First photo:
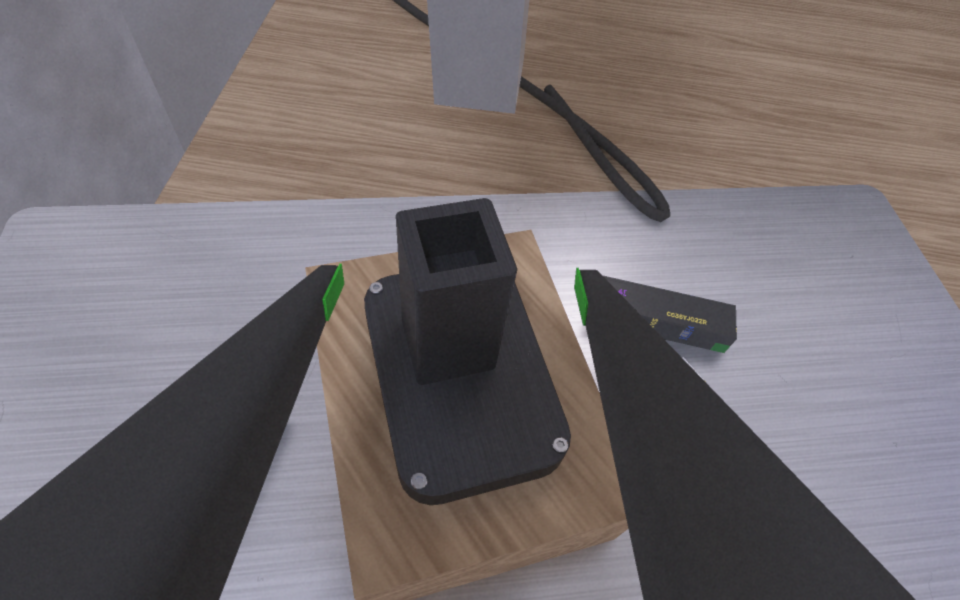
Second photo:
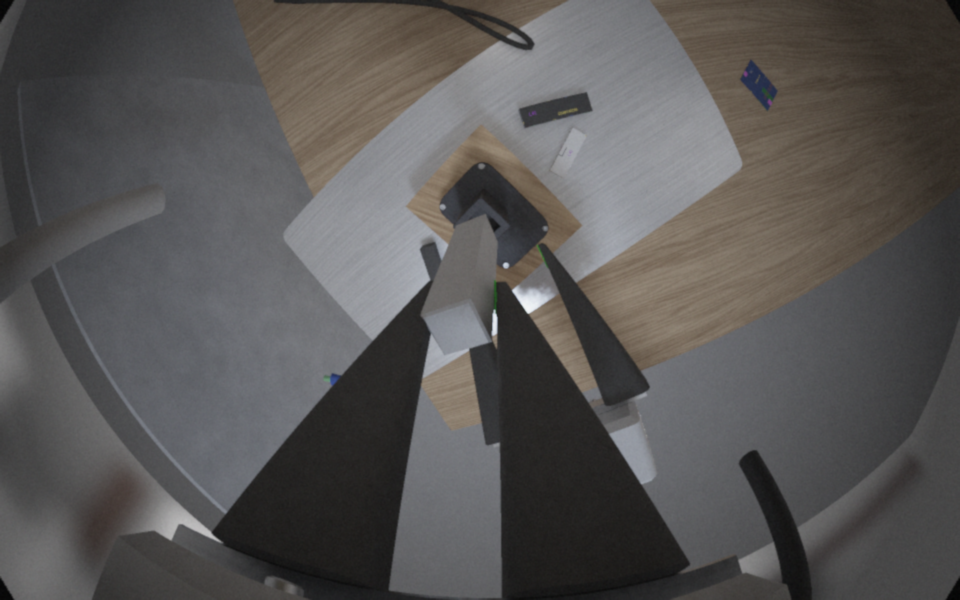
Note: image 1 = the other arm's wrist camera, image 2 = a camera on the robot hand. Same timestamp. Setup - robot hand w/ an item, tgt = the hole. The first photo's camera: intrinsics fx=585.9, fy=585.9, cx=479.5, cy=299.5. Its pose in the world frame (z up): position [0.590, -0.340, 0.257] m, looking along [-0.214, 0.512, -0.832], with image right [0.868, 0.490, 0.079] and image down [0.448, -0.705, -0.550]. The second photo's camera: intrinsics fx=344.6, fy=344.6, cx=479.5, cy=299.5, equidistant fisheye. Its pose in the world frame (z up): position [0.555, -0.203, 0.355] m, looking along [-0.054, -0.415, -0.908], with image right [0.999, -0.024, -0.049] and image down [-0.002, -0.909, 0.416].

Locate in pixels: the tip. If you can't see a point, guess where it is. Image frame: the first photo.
[480, 84]
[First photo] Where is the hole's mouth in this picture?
[455, 241]
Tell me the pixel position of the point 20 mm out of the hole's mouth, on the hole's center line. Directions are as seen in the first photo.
[458, 188]
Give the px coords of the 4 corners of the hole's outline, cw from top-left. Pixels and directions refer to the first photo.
[414, 221], [478, 210], [497, 261], [429, 273]
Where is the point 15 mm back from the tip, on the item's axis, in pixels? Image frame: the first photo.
[481, 19]
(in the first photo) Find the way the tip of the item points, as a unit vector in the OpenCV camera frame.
[-0.01, 0.49, 0.87]
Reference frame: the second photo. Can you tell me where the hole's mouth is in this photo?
[481, 226]
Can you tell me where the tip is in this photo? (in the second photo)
[477, 233]
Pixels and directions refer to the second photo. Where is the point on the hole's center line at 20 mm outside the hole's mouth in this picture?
[479, 233]
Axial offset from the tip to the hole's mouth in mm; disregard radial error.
46 mm
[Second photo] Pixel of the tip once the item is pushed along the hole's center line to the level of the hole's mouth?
[481, 216]
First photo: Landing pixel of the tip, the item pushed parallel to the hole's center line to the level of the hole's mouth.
[467, 226]
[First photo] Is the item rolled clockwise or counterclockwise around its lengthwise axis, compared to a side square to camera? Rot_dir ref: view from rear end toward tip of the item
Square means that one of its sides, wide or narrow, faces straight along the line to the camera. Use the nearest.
clockwise
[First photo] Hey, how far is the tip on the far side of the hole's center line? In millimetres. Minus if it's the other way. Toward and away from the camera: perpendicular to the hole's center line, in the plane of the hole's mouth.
6
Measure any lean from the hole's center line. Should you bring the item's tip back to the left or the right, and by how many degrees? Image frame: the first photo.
The left, 3°
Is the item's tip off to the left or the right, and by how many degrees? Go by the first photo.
The right, 3°
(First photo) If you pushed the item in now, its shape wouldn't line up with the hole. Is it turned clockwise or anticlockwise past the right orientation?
It's turned clockwise past it.
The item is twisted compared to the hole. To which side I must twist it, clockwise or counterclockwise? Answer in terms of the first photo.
Counterclockwise
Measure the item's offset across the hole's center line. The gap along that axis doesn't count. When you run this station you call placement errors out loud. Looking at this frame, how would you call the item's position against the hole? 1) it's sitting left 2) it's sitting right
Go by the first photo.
2
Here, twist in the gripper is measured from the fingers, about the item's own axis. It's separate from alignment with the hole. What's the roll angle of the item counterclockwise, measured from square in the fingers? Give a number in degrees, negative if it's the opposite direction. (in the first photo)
24
